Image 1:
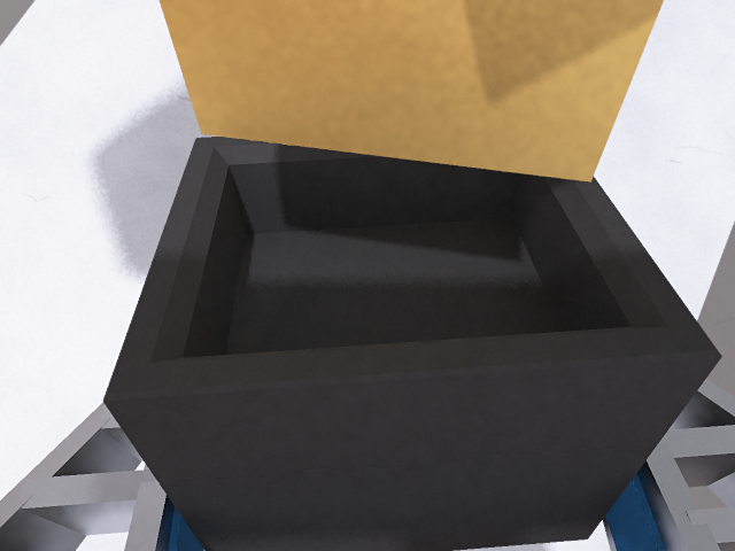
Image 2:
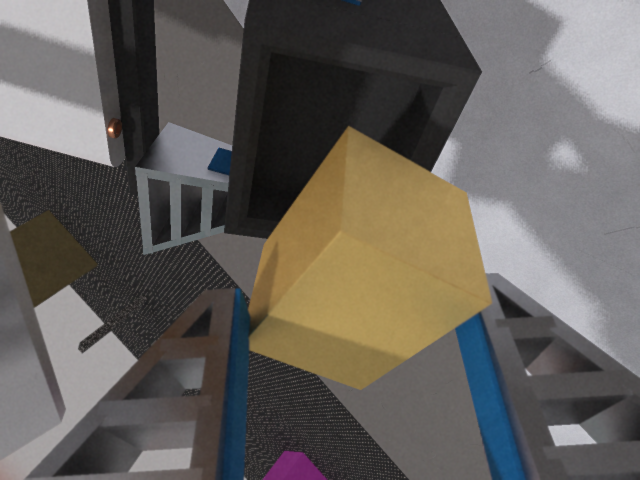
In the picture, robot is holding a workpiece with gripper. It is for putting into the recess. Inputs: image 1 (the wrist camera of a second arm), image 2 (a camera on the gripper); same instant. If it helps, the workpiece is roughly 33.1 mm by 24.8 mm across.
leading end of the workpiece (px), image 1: [409, 81]
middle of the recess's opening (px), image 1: [391, 217]
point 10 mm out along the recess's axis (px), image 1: [392, 133]
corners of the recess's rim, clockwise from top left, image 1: [225, 152], [529, 135], [638, 313], [176, 344]
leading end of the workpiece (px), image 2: [357, 219]
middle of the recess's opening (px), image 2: [333, 165]
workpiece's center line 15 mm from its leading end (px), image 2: [354, 279]
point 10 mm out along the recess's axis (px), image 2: [336, 197]
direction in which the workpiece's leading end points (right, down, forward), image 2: [0.08, -0.71, 0.70]
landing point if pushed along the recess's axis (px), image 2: [352, 177]
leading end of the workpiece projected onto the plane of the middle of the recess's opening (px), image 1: [406, 192]
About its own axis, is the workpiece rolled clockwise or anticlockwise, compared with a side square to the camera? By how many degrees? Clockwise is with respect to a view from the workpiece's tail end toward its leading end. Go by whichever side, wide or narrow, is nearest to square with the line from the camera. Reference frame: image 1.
9° clockwise
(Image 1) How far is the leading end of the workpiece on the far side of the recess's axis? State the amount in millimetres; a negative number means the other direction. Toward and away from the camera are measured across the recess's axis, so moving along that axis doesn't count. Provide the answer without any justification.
5
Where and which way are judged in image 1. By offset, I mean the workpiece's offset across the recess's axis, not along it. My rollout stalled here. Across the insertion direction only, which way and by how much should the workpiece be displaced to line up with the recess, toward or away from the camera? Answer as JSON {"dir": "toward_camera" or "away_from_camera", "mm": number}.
{"dir": "toward_camera", "mm": 5}
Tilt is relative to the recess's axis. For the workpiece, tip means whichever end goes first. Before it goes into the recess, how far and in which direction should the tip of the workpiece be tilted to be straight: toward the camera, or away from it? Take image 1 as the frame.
7° toward the camera
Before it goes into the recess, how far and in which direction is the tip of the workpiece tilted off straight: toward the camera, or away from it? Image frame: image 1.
7° away from the camera
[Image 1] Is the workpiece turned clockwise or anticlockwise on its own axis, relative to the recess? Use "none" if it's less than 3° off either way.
clockwise
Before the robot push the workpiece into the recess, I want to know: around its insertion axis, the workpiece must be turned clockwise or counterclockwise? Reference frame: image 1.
Counterclockwise
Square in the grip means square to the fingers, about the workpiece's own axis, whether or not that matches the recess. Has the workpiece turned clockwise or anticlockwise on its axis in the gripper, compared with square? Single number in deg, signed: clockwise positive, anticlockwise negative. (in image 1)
32
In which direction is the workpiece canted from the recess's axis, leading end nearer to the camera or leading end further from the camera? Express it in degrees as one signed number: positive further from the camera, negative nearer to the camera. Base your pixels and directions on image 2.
3
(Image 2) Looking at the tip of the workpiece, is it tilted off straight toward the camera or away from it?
Away
